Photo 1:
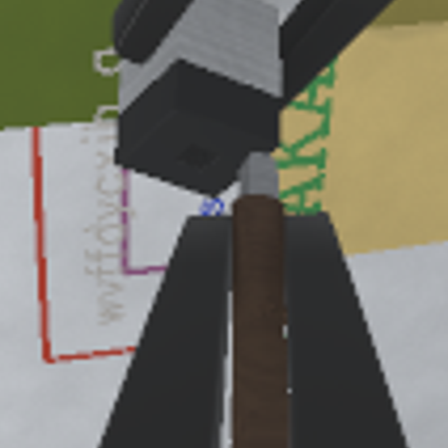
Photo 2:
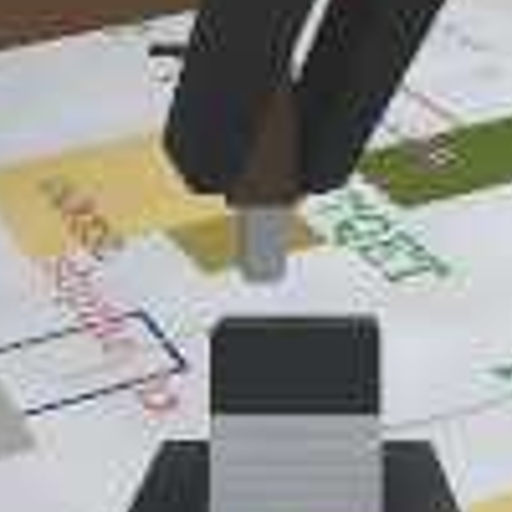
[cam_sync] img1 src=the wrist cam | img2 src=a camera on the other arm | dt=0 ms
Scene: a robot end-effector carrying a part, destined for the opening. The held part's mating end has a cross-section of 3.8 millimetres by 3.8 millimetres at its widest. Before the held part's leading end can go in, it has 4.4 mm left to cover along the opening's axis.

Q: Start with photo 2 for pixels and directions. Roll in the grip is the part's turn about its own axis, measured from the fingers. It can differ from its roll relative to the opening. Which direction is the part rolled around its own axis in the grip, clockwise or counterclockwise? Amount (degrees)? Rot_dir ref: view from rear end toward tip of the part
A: Can't tell exactly from this view: somewhere between 53° clockwise and 3° clockwise. I'd look again from closer, or from another side.

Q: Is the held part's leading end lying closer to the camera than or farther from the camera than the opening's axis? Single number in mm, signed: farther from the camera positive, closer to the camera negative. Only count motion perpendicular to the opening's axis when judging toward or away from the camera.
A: -10

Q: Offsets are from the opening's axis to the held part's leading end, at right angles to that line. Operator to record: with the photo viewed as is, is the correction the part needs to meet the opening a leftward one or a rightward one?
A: Rightward

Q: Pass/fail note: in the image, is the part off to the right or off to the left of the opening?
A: Off to the left

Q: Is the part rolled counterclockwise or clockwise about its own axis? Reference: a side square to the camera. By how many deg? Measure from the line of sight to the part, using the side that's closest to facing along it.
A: Can't tell exactly from this view: somewhere between 36° clockwise and 22° counterclockwise. I'd look again from closer, or from another side.

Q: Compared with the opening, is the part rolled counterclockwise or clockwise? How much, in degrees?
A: Unclear from this view: somewhere between 1° clockwise and 49° counterclockwise. A closer look or another angle would help.
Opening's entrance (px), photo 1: x=196, y=157
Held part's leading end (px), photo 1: x=257, y=158
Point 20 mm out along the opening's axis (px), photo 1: x=193, y=292
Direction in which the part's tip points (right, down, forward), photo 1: [-0.01, -0.79, 0.61]
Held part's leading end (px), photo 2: x=262, y=283
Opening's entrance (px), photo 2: x=296, y=320
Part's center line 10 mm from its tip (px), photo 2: x=262, y=175
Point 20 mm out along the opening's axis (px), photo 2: x=296, y=118
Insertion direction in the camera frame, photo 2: [0.00, 1.00, 0.03]
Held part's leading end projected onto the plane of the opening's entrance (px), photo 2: x=262, y=330
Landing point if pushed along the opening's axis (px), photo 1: x=257, y=129
